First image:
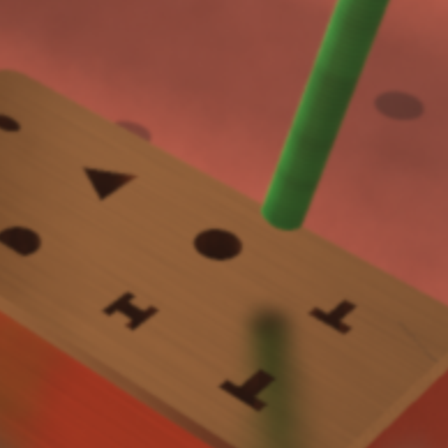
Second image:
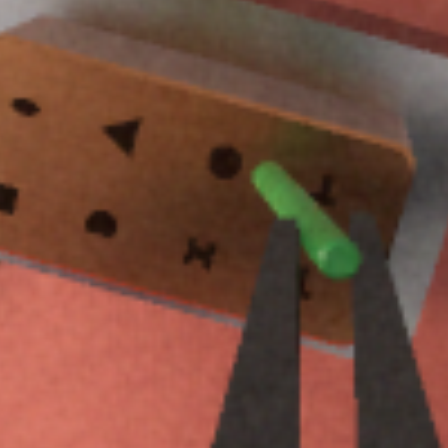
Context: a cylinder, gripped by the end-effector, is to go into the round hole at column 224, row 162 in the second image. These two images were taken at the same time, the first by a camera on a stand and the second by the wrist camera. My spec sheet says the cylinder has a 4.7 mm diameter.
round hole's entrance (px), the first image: (217, 244)
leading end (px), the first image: (281, 219)
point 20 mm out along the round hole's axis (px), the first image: (235, 95)
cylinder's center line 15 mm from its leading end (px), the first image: (322, 110)
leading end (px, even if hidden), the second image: (268, 176)
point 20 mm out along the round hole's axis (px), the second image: (214, 186)
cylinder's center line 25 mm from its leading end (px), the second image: (291, 203)
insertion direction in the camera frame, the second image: [0.04, -0.22, 0.97]
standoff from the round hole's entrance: 7 mm
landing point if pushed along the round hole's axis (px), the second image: (270, 168)
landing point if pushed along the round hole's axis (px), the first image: (274, 269)
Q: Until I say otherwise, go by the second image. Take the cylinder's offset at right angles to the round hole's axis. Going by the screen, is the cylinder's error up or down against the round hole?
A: The error is down on the screen.
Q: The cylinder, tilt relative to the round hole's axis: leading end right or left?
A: left
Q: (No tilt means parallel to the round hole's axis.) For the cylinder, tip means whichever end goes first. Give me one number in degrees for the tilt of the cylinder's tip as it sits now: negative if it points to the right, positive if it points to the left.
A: +10°
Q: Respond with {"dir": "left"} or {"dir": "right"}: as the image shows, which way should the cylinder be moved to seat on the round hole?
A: {"dir": "left"}
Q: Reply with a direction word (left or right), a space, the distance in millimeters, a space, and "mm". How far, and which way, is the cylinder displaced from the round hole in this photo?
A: right 7 mm
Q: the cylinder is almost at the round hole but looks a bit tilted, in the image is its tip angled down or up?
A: its tip is angled down.
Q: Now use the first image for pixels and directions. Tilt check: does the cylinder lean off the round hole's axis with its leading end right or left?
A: left
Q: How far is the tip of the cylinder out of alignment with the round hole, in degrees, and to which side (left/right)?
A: 10 degrees, left
